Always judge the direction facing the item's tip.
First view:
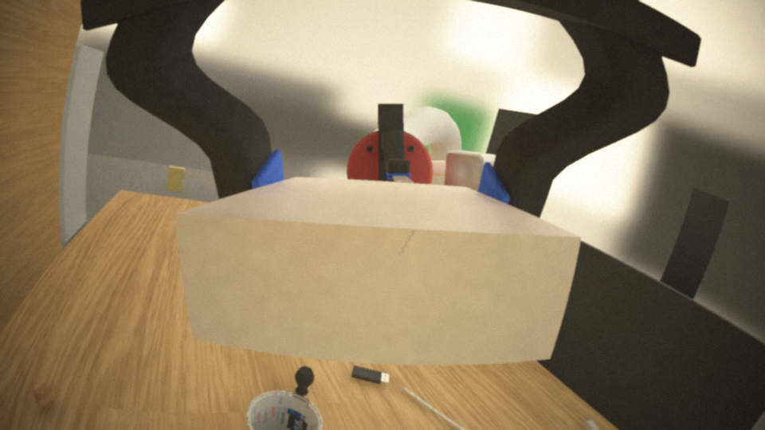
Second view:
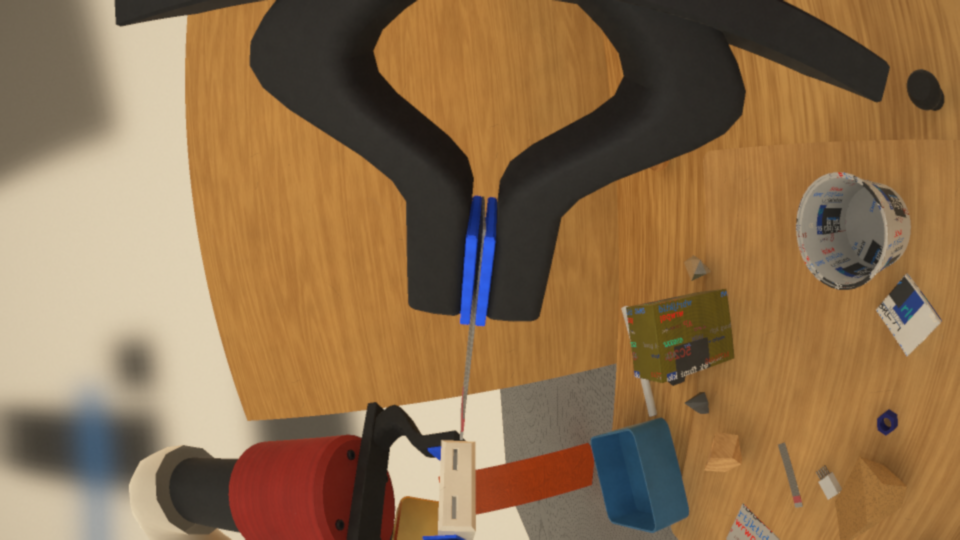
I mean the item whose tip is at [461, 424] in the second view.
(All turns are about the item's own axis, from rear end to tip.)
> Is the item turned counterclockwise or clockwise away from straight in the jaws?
Clockwise
